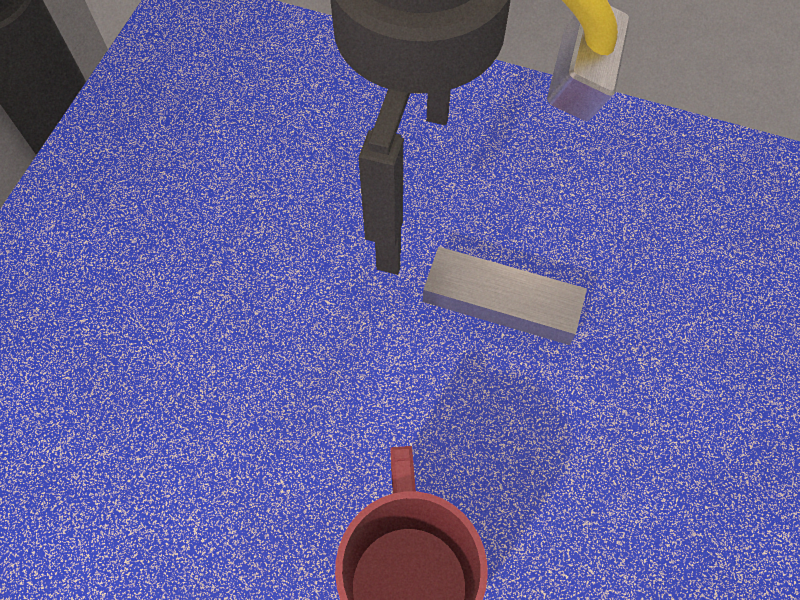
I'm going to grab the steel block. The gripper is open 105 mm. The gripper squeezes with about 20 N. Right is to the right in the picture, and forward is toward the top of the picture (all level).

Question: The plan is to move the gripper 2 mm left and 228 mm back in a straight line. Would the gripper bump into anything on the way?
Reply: No
